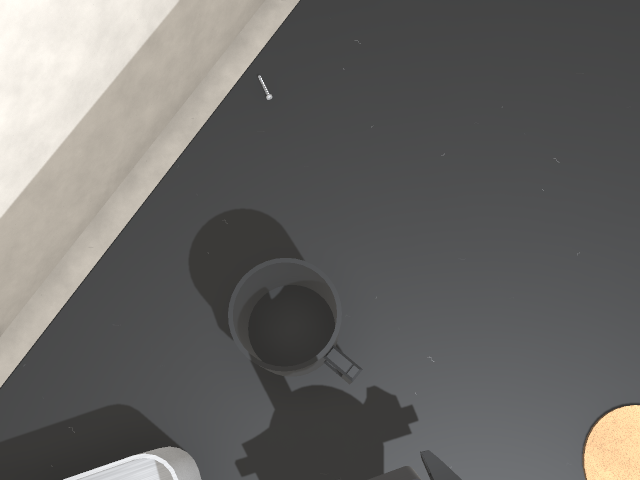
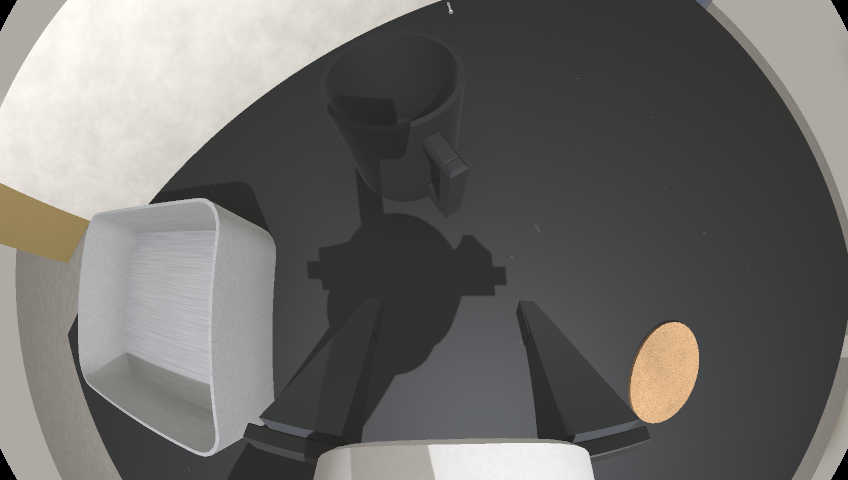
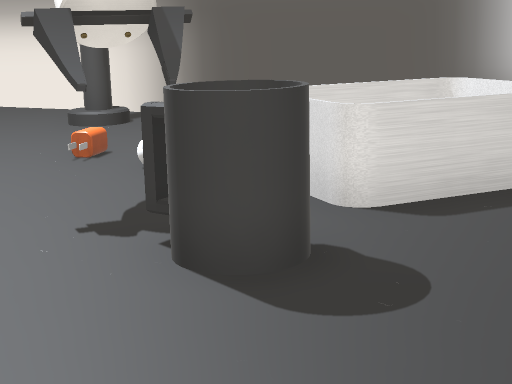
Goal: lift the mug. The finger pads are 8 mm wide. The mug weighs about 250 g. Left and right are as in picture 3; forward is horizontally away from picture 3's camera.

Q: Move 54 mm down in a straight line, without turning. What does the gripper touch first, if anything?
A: Nothing
